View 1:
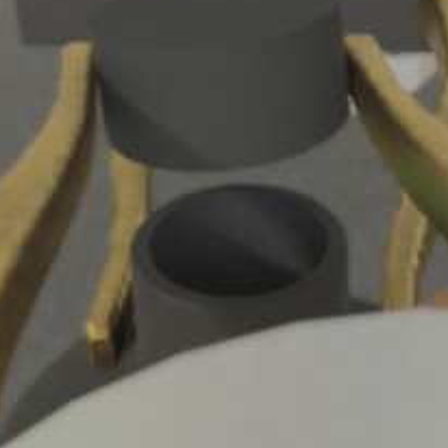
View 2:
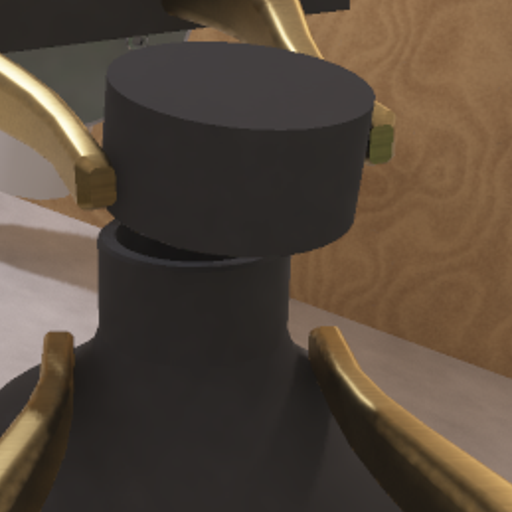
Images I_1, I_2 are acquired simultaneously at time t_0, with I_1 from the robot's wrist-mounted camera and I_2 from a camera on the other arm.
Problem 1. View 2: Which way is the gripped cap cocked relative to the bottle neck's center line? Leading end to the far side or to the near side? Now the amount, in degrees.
Far side, 6°

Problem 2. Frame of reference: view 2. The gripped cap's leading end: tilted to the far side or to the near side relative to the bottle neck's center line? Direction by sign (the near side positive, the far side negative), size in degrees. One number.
-6

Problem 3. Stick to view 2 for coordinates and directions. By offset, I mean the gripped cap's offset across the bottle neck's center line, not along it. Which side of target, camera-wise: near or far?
Near.

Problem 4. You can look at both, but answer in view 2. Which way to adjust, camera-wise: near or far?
Far.

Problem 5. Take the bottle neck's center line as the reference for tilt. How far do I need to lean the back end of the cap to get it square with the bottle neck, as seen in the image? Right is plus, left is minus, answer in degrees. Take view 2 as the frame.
-5°

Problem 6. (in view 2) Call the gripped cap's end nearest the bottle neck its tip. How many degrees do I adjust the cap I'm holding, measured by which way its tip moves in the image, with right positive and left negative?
5°

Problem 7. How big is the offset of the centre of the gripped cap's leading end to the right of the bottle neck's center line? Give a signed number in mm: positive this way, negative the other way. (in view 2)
4.4

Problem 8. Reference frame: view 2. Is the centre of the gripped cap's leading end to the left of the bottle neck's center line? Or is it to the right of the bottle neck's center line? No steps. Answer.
Right

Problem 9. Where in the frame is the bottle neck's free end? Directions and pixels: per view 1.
(237, 241)

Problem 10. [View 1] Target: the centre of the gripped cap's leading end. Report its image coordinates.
(227, 119)

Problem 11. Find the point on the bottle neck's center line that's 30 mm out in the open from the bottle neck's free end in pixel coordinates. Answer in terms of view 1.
(224, 36)

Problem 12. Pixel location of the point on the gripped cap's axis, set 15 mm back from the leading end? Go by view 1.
(215, 17)

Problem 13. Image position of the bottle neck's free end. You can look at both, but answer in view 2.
(194, 233)

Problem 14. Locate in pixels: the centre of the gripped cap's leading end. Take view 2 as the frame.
(226, 200)

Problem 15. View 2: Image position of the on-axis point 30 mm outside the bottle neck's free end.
(197, 30)

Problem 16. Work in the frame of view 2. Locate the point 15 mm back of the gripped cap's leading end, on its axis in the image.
(238, 93)

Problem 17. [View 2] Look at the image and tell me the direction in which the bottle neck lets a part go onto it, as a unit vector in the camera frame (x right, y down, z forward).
[0.01, 0.93, 0.36]

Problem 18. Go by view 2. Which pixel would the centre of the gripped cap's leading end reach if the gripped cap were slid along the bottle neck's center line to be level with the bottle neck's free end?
(224, 268)

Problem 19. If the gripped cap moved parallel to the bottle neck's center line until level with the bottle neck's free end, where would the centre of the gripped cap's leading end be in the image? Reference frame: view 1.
(231, 179)
